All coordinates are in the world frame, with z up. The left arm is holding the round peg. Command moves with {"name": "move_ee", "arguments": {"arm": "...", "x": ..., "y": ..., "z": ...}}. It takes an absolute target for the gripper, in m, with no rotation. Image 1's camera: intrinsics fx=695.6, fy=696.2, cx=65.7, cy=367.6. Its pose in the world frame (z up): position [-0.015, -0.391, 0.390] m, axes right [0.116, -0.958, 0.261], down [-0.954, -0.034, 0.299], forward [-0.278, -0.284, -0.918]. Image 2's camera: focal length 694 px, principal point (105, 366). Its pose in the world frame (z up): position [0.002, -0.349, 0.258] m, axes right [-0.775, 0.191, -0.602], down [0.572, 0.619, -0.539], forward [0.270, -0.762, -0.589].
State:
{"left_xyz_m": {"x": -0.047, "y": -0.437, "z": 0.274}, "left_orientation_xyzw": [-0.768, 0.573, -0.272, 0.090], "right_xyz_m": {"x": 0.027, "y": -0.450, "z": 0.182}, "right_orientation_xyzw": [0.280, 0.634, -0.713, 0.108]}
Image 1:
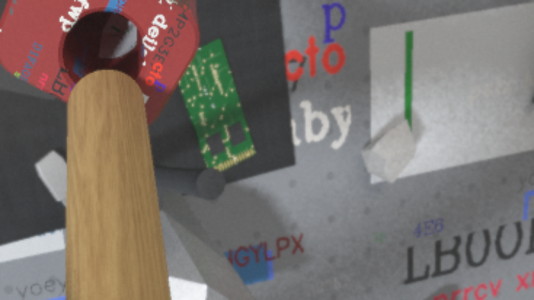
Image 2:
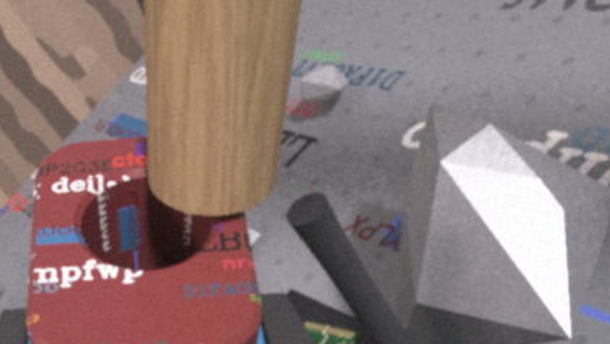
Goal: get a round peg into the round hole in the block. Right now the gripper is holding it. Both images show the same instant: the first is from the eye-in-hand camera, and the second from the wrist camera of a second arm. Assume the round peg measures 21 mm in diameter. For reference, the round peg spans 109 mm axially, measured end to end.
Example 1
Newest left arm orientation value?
[-0.768, 0.573, -0.272, 0.090]
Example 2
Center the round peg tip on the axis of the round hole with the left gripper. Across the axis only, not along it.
{"name": "move_ee", "arguments": {"arm": "left", "x": -0.036, "y": -0.433, "z": 0.279}}
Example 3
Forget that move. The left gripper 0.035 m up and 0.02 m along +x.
{"name": "move_ee", "arguments": {"arm": "left", "x": -0.027, "y": -0.437, "z": 0.309}}
